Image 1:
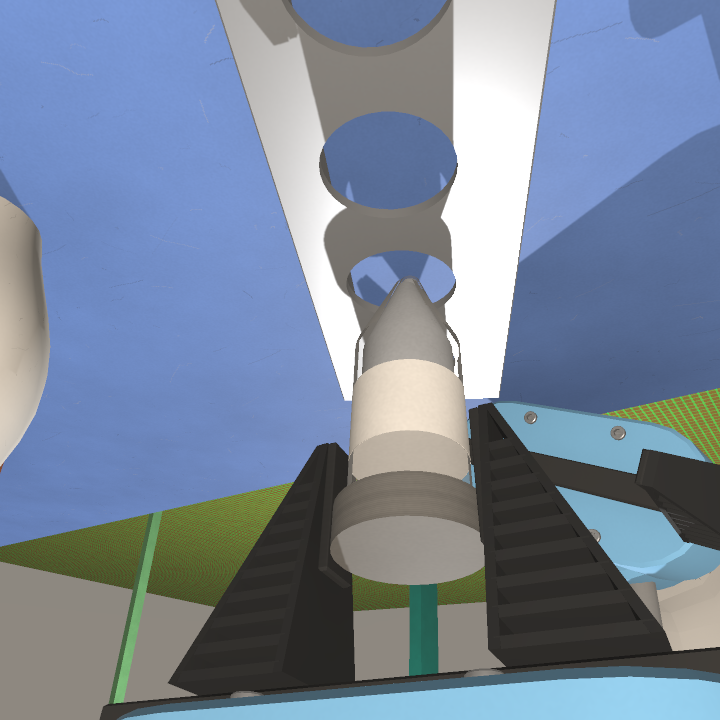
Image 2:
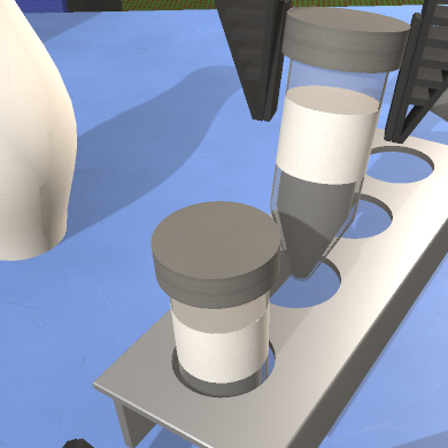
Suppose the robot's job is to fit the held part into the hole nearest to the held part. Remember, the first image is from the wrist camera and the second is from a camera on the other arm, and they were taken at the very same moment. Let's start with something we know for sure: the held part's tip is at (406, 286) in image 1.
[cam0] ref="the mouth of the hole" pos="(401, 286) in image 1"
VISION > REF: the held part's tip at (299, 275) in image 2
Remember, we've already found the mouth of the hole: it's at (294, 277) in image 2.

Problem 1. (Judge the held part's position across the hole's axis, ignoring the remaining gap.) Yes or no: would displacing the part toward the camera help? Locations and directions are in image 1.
No

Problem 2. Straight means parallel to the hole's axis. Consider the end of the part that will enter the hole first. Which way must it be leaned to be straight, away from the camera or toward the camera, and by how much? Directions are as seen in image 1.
Toward the camera, 11°

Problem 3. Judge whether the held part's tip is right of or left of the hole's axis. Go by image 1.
right

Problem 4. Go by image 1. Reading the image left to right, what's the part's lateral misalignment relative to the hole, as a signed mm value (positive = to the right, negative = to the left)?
+1 mm

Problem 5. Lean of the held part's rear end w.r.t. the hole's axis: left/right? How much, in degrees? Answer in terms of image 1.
right, 1°

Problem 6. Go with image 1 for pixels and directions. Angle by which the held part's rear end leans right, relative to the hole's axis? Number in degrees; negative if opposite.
1

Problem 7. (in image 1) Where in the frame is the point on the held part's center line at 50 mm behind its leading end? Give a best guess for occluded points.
(409, 460)

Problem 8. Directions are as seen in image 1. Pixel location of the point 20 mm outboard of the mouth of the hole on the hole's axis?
(400, 355)

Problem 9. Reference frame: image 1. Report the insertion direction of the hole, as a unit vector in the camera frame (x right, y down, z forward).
[0.04, -0.86, 0.50]

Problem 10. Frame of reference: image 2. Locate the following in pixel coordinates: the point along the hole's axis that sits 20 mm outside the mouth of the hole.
(297, 220)

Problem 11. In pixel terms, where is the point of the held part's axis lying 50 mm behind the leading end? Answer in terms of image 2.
(332, 103)

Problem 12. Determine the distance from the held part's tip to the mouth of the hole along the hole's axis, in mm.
1 mm

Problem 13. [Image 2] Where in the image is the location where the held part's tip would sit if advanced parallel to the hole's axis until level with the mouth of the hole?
(299, 277)

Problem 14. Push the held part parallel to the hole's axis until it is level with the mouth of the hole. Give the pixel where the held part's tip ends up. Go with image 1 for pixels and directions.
(406, 284)
